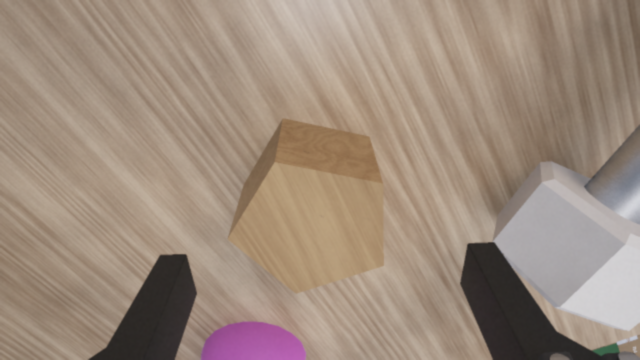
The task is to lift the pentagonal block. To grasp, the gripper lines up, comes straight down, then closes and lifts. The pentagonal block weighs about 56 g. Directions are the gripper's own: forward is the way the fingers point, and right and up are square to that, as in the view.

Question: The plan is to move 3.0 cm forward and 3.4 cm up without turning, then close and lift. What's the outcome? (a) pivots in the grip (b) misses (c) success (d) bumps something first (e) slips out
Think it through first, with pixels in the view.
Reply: Open fingertips: (195, 142) and (449, 132)
Their height above the table: 2.5 cm
Way in: clear.
The fingers overlap it by 1.4 cm from their tips.
They meet a corner or a slope.
That's too steep for friction to hold.
Answer: e

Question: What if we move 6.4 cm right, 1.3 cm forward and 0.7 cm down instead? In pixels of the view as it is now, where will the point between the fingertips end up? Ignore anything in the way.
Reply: (503, 252)

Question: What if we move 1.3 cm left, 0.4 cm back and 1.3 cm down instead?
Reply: (290, 308)

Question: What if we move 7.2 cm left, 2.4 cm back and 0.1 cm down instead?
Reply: (76, 339)

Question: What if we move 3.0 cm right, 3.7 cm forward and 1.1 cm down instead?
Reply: (397, 225)
